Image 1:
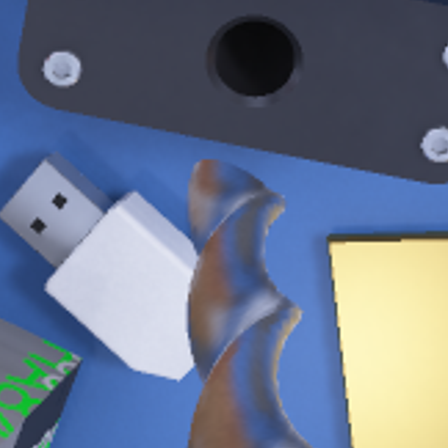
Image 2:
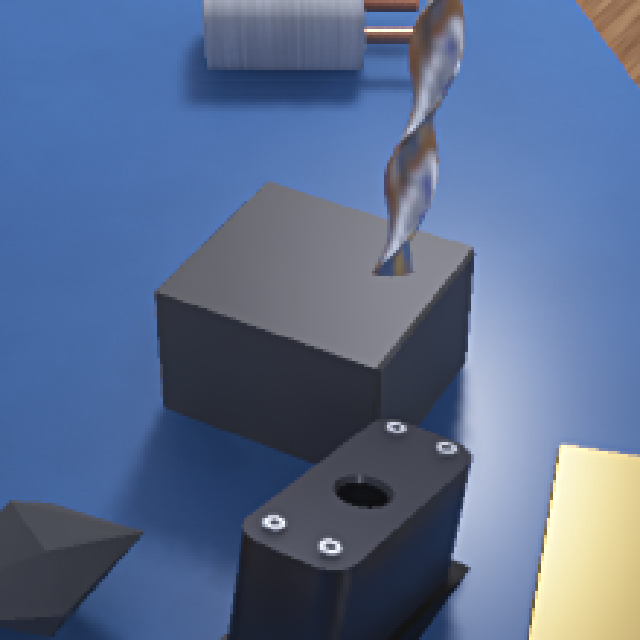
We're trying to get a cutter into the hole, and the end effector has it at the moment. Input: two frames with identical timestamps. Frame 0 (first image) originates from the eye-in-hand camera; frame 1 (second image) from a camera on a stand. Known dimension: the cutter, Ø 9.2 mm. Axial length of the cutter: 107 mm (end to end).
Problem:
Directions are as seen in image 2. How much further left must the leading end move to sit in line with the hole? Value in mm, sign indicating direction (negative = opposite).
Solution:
-1.6
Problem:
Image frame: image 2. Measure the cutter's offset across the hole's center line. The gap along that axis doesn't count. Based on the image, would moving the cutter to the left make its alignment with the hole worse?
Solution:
Yes
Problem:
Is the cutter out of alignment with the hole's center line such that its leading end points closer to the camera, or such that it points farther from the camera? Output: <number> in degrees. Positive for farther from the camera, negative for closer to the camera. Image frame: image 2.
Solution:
-4
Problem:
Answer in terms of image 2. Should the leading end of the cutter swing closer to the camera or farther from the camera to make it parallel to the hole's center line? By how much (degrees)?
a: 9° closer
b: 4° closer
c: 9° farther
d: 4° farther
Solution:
d
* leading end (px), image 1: (235, 188)
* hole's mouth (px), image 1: (254, 61)
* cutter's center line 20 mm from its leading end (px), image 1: (241, 276)
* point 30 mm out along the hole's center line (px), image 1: (243, 149)
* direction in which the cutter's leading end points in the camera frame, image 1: [-0.11, -0.26, 0.96]
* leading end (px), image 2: (392, 272)
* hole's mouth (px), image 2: (363, 491)
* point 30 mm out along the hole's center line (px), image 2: (388, 350)
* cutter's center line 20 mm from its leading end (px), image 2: (413, 164)
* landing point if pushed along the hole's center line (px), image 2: (355, 489)
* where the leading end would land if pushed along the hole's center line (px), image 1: (254, 48)
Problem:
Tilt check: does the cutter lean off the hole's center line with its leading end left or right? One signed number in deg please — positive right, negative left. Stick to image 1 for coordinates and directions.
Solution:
-4
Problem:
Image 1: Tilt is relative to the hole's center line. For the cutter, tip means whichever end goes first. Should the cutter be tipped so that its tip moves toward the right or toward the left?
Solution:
Its tip should move toward the right.
